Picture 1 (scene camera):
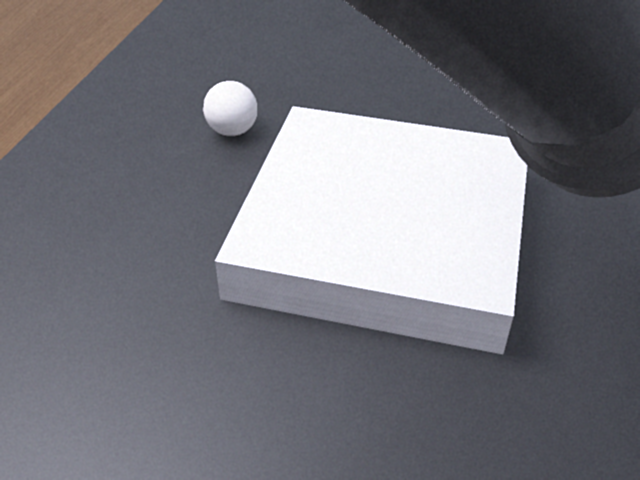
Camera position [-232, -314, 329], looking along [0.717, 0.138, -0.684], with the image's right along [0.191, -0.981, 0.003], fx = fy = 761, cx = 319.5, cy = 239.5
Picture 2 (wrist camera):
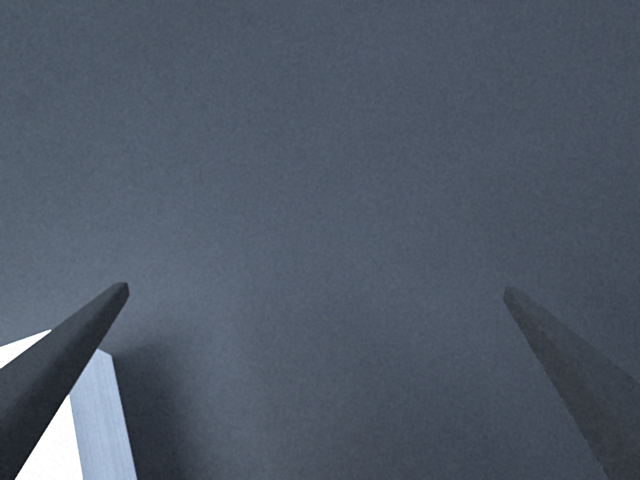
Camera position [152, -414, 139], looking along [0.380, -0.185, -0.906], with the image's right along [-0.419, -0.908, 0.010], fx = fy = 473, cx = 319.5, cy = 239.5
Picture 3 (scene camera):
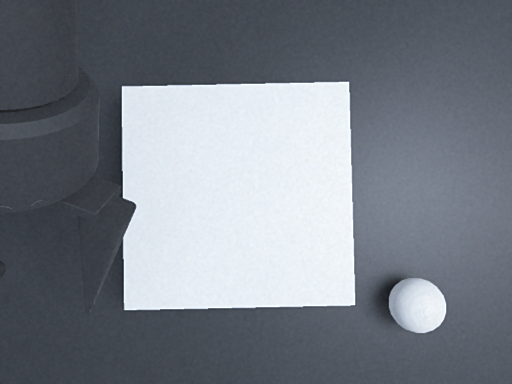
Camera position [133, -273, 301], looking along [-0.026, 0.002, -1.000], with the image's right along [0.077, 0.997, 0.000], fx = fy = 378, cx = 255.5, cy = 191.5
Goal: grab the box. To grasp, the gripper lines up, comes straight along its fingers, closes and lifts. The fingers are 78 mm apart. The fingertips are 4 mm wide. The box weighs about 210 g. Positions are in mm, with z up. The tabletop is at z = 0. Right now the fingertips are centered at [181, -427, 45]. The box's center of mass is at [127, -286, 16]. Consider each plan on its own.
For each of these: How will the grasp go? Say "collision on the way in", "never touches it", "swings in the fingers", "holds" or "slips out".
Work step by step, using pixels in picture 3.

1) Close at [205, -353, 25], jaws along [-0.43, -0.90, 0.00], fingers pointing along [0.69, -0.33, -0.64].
Open fingertips: [103, 290] and [203, 328]
Their height above the table: 25 mm
Way in: clear.
The fingers overlap it by 12 mm from their tips.
They meet a corner or a slope.
That's too steep for friction to hold.
Answer: slips out

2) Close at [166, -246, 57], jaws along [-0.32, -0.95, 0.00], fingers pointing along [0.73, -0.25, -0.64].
Open fingertips: [243, 234] and [361, 264]
Their height above the table: 57 mm
Way in: clear.
Between the pads: nothing. They close 32 mm to the side of it.
Answer: never touches it
